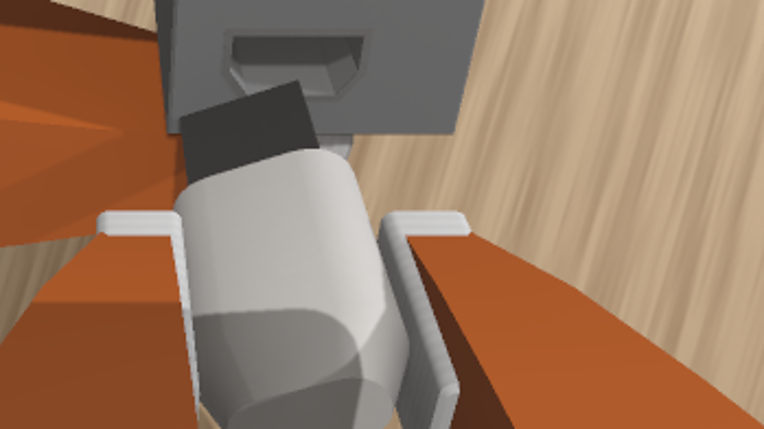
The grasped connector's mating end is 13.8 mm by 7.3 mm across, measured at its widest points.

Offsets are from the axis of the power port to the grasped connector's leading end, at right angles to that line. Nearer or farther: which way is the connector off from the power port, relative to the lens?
Farther

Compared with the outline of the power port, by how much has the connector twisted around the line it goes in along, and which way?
Anticlockwise, 22°.

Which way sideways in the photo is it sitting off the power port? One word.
left
